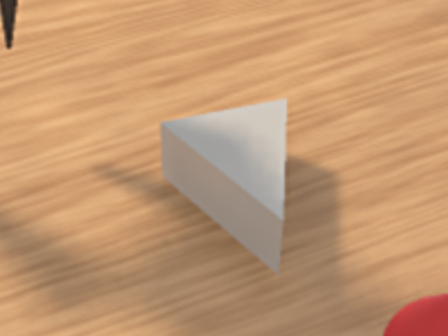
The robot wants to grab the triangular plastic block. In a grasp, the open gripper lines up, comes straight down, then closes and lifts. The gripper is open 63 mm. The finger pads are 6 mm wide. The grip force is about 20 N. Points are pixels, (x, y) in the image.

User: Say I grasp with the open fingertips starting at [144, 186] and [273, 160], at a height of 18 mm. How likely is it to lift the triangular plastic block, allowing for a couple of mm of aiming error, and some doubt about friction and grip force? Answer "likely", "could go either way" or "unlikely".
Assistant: unlikely
